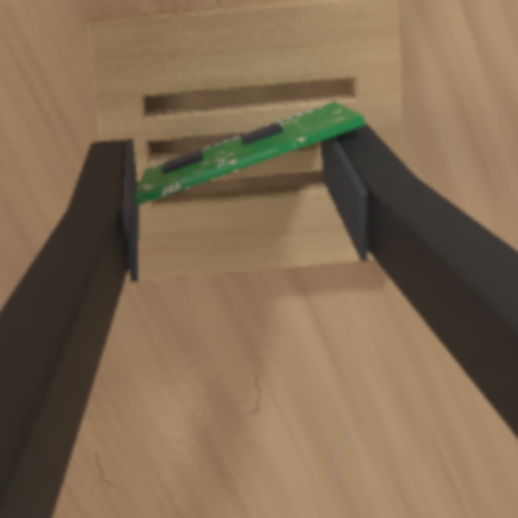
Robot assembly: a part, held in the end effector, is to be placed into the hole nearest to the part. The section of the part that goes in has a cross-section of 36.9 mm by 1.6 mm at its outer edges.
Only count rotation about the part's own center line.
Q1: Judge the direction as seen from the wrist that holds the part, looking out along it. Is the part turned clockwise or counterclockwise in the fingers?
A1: counterclockwise
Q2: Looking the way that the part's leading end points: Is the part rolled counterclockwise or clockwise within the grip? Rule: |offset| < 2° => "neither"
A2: counterclockwise
